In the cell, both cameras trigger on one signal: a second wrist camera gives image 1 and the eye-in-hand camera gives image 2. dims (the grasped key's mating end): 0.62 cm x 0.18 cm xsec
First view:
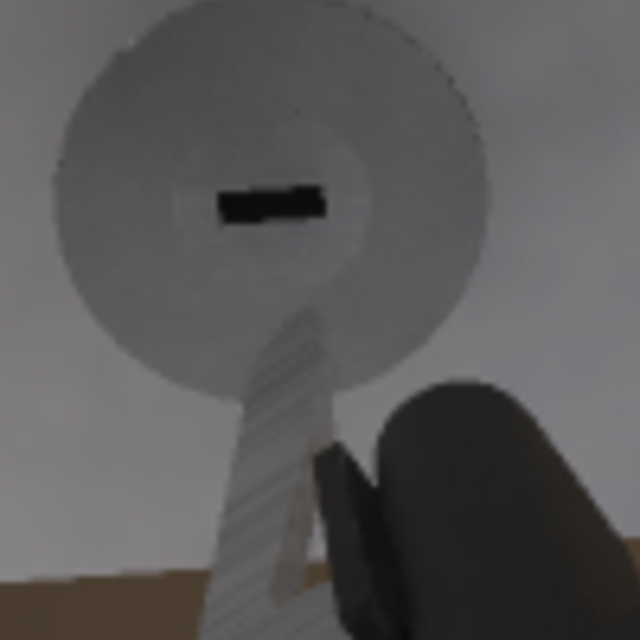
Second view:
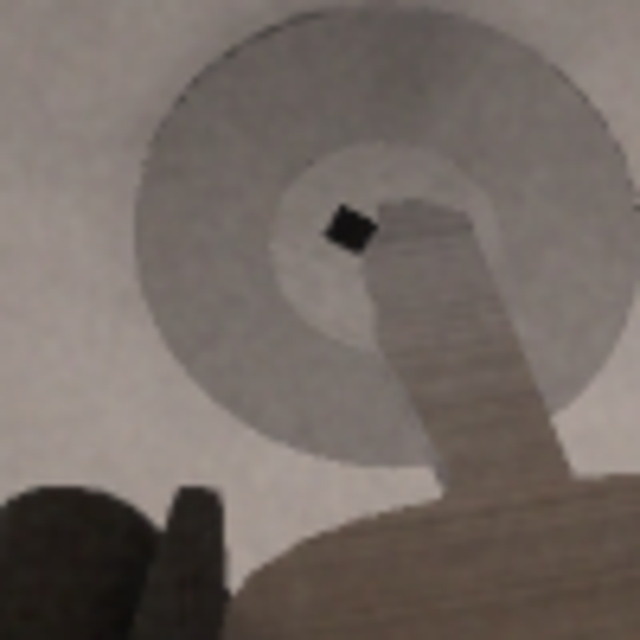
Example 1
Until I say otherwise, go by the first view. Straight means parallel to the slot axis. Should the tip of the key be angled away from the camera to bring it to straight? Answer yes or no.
yes
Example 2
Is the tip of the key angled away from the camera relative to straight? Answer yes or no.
no
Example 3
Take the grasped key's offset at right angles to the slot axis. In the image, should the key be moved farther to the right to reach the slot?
No
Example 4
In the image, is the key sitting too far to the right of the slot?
Yes
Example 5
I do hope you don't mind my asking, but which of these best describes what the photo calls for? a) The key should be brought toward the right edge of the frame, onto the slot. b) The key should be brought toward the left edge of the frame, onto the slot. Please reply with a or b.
b
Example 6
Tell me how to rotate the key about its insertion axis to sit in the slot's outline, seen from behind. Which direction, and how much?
Clockwise, 35 degrees
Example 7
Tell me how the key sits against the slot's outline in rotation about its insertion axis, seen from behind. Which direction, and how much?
Counterclockwise, 35 degrees
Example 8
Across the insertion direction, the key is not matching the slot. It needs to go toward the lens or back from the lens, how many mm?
Toward the lens, 4.9 mm.
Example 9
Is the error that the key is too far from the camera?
Yes
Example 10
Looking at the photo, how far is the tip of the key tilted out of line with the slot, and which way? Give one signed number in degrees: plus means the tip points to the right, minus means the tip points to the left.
8°
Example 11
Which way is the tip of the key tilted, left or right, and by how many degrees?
Right, 8 degrees
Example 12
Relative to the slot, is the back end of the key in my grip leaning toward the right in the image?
No
